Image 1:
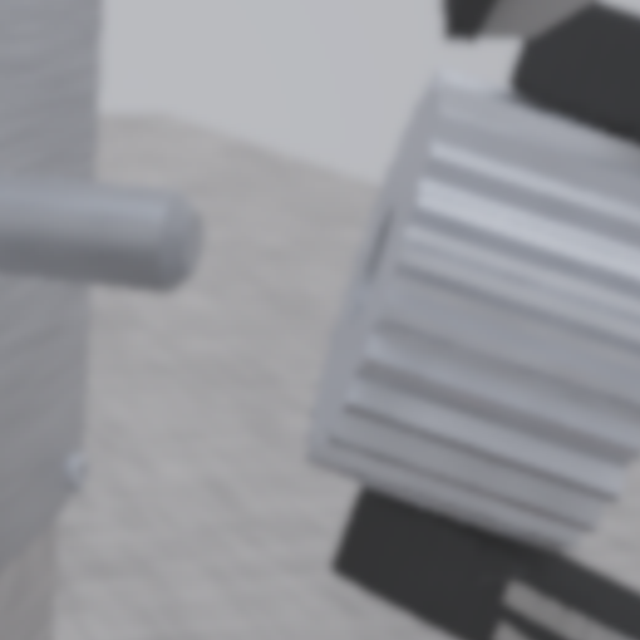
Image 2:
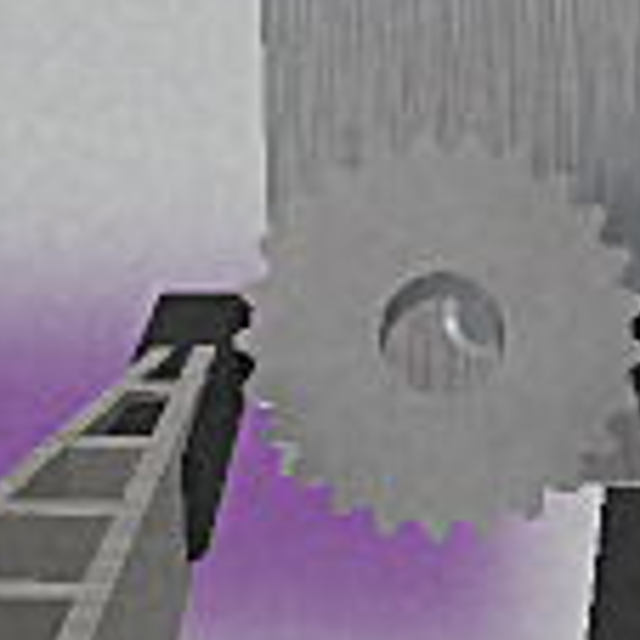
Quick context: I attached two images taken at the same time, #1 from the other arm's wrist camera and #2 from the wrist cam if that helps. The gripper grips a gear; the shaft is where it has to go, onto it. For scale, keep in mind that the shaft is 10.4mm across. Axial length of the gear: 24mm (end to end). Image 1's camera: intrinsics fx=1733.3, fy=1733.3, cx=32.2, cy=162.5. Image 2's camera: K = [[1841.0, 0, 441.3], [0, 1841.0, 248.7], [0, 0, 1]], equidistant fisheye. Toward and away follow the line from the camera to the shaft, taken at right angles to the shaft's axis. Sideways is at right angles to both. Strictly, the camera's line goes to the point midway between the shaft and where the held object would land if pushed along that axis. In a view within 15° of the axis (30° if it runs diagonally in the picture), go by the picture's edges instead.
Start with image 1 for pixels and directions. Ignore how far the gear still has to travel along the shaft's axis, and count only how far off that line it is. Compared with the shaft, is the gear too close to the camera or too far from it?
Too close

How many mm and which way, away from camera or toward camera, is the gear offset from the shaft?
1.5 mm toward the camera.

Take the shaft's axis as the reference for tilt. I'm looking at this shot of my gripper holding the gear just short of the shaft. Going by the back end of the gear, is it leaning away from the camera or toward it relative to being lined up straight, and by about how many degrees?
Away from the camera, 15.1°

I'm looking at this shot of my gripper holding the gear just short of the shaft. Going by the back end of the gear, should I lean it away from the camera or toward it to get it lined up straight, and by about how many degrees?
Toward the camera, 15.1°

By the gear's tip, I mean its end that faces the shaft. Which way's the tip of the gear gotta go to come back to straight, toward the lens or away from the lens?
Away

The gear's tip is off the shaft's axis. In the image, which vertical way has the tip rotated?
Up
